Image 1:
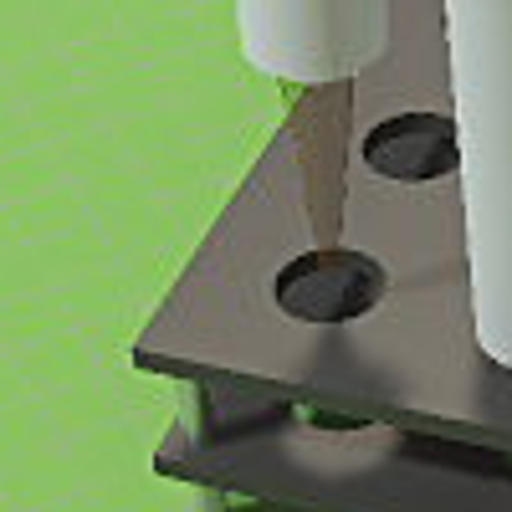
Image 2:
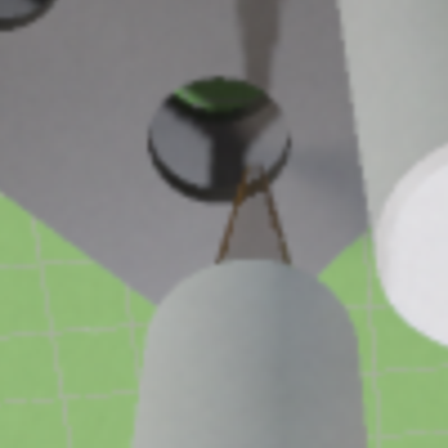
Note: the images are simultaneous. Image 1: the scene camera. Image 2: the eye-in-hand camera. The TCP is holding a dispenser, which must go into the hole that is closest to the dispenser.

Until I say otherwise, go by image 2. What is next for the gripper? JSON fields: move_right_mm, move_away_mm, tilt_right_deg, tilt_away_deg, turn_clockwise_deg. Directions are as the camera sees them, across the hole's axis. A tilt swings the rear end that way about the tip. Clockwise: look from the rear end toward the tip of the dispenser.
{"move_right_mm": -4.2, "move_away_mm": -0.8, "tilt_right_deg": 1, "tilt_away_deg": 3, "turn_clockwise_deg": 0}
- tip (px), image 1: [330, 271]
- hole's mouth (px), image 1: [330, 285]
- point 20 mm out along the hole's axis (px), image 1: [316, 180]
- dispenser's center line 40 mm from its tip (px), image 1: [314, 44]
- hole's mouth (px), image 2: [219, 141]
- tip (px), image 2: [255, 171]
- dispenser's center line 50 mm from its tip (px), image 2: [250, 407]
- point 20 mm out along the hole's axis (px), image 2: [218, 225]
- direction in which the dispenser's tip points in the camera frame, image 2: [0.00, -0.38, 0.93]
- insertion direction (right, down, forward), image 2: [-0.02, -0.43, 0.90]
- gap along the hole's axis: 6 mm
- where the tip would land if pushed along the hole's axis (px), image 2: [254, 147]
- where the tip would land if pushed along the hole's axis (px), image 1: [334, 303]
